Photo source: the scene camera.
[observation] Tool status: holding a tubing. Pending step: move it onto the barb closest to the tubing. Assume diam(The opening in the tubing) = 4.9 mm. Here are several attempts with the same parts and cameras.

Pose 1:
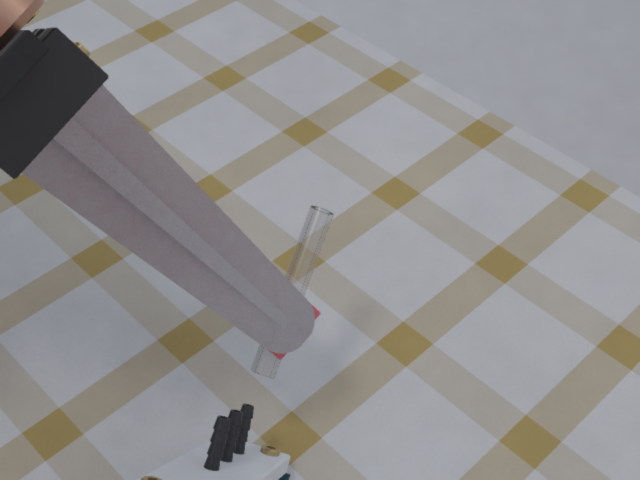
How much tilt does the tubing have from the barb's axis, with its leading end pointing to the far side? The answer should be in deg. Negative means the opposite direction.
-9

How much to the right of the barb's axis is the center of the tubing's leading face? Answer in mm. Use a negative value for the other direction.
1.8

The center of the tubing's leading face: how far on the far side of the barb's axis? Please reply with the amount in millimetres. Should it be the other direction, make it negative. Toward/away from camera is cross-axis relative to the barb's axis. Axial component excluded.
0.7
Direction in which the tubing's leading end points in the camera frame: [-0.34, 0.93, -0.13]

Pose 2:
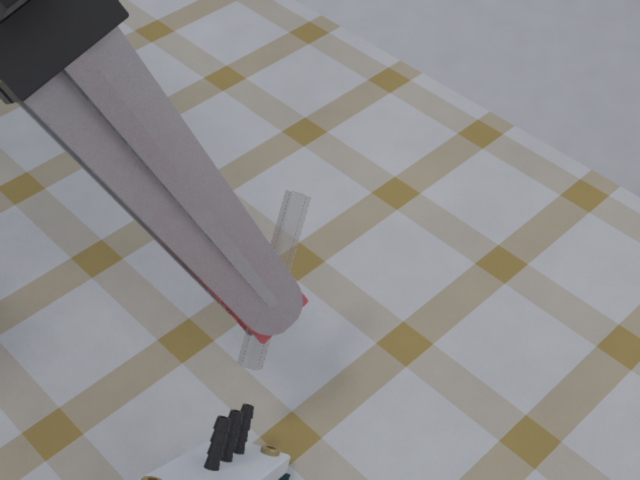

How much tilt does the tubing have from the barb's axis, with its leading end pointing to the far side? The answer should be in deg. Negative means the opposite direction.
5

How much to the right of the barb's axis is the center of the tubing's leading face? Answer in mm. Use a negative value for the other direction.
-2.4

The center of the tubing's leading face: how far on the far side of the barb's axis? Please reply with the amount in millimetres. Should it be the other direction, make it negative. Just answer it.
-2.4
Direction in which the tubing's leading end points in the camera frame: [-0.28, 0.96, 0.11]

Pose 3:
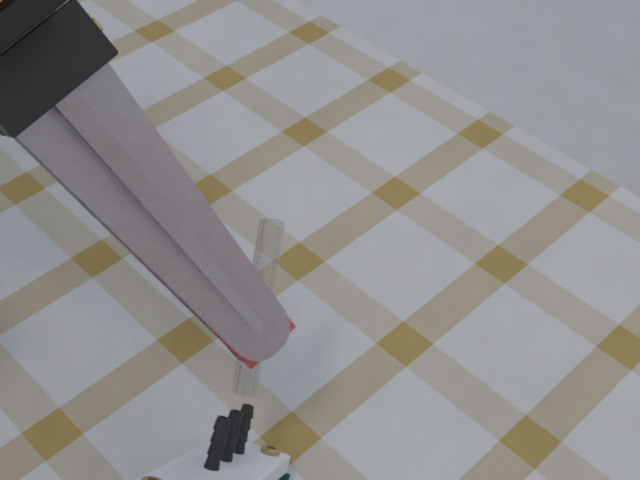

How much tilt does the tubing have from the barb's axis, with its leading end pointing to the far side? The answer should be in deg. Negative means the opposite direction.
4

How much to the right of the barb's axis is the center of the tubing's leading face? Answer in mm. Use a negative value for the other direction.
-2.1

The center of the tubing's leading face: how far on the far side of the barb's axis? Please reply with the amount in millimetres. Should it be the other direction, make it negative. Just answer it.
2.0
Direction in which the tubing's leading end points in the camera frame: [-0.17, 0.98, 0.09]

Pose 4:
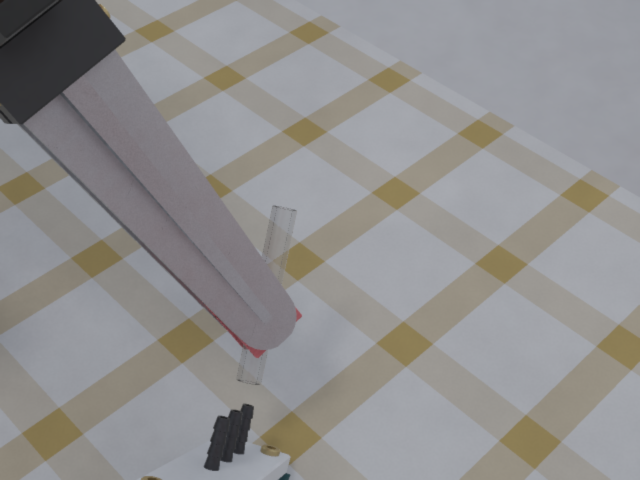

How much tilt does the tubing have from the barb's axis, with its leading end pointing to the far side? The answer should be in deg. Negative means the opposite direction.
-5

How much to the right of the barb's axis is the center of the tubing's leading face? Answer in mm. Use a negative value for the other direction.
-1.6

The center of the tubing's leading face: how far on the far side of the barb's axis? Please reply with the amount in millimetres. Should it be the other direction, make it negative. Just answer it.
-0.7
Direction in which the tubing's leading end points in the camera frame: [-0.20, 0.98, -0.06]

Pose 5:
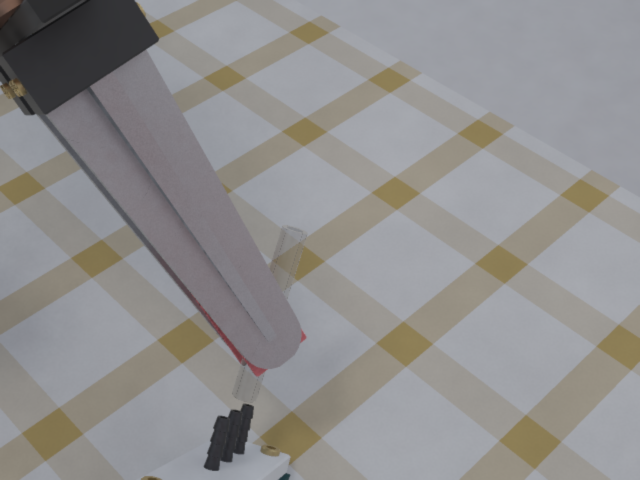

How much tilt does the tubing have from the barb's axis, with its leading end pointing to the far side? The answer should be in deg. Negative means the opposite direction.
9

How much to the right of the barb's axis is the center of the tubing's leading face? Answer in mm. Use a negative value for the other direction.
-1.9

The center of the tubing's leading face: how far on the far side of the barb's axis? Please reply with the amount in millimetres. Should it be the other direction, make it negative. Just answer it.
-0.6
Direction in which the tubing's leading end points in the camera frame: [-0.29, 0.94, 0.18]

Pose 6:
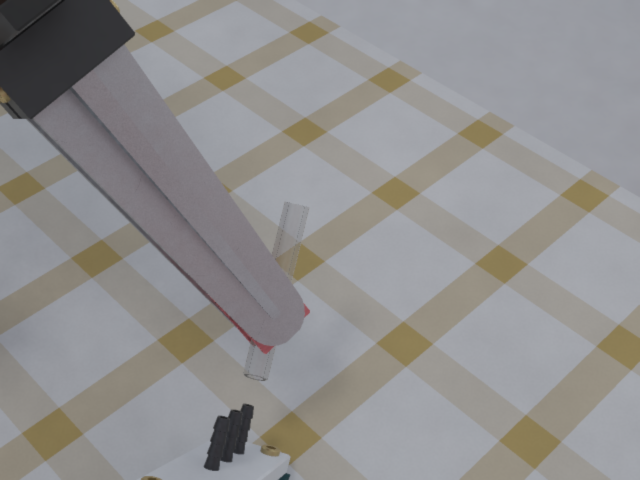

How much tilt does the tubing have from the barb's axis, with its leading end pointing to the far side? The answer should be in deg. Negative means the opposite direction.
0

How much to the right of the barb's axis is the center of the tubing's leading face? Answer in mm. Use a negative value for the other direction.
0.0

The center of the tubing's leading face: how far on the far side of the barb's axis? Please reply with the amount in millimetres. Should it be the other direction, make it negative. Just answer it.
0.0
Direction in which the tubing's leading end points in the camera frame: [-0.24, 0.97, 0.02]
